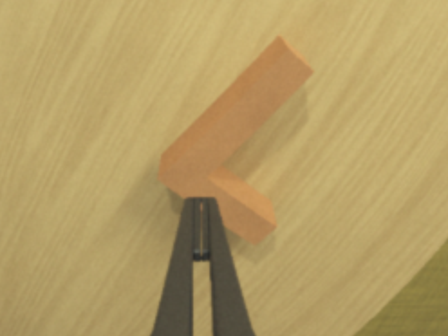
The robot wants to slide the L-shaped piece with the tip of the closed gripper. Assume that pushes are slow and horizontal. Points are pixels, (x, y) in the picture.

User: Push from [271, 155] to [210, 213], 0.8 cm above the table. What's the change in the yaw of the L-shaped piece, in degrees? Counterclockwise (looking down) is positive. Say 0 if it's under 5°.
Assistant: -19
